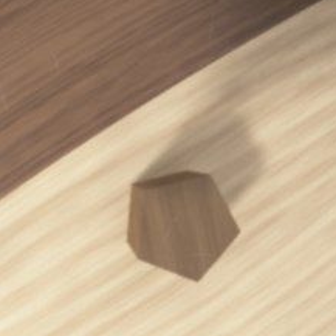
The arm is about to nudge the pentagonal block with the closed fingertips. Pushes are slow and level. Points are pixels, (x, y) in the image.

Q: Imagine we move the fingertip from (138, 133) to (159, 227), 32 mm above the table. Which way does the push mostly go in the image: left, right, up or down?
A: down

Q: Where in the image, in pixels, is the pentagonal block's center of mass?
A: (176, 221)

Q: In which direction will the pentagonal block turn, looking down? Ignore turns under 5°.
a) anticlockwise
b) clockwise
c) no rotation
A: a
